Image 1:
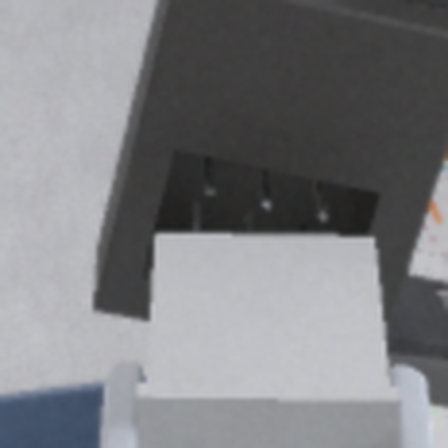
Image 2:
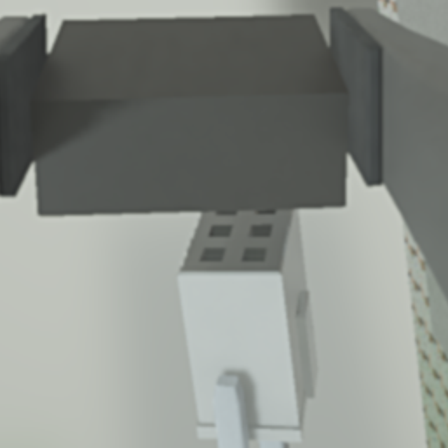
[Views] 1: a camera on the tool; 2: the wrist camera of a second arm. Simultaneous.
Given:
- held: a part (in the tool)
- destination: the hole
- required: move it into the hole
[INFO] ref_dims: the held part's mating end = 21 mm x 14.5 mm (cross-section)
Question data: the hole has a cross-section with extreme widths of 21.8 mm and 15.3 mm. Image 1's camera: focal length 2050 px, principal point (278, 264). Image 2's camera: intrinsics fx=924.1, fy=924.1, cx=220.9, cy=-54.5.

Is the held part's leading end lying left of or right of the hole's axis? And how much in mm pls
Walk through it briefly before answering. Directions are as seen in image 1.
Leading end at (263, 295), hole at (260, 236)
Gap along the axis ≈ 12.4 mm
Pushed straight in, it lands at (258, 238)
Its miss has a component of 2.1 px left
Scale that way ≈ 9.67 px/mm
Offset = 2.1 / 9.67 = 0.2 mm
=> Left, 0.2 mm

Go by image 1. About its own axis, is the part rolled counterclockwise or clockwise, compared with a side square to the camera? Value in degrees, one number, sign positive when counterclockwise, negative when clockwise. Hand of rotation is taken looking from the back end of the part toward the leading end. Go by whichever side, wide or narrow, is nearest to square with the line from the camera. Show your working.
Across its leading end, its midline runs from (155, 293) to (369, 296)
Square to the camera, that would run from (155, 297) to (370, 292)
So it's rolled about 3° clockwise
=> -3

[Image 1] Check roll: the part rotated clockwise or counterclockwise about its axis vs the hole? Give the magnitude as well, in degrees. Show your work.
Across its leading end, its midline runs from (155, 293) to (369, 296)
Matched to the hole, that would run from (158, 273) to (365, 315)
So it's rolled about 13° counterclockwise
=> Counterclockwise, 13°

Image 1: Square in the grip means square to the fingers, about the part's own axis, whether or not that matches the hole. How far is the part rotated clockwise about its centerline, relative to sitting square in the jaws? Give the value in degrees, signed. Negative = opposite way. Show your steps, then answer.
Across its leading end, its midline runs from (155, 293) to (369, 296)
Square in the fingers, that would run from (155, 293) to (369, 296)
So it's rolled about 0°
=> 0

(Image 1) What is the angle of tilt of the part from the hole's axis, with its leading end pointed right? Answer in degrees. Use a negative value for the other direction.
2

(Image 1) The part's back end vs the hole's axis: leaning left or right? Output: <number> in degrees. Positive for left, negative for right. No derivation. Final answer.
2

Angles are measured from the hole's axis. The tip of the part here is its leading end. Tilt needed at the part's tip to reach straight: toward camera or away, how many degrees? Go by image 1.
Away, 6°

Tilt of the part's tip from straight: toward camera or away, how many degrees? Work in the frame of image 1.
Toward, 6°

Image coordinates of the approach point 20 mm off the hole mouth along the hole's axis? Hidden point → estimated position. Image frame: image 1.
(268, 330)

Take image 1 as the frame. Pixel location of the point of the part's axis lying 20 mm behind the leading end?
(265, 420)

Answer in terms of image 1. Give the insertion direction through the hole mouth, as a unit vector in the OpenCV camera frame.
[-0.05, -0.46, 0.89]

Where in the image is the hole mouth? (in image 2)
(237, 154)

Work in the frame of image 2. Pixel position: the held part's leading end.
(240, 230)

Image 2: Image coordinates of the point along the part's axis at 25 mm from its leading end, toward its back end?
(259, 374)

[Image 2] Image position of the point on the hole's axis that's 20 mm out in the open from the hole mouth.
(238, 277)

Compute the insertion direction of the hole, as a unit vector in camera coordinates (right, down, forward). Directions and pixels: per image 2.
[-0.01, -0.97, -0.24]

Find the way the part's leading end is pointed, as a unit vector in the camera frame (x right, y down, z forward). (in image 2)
[-0.12, -0.96, -0.24]

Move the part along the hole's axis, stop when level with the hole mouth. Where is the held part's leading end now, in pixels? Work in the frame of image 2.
(240, 153)
